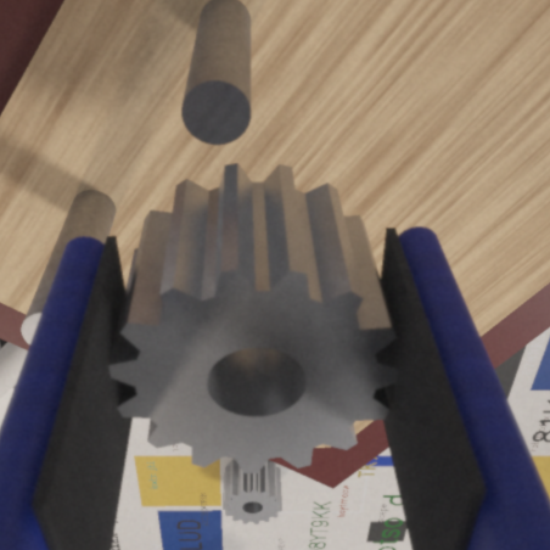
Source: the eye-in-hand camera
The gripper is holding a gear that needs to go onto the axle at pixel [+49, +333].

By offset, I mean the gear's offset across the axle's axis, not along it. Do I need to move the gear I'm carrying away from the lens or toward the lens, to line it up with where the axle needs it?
I need to move it away from the lens.

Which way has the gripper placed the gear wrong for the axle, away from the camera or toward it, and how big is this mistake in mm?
Toward the camera, 17.0 mm.

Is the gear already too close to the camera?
Yes

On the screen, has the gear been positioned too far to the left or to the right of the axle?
It has been positioned too far to the right.
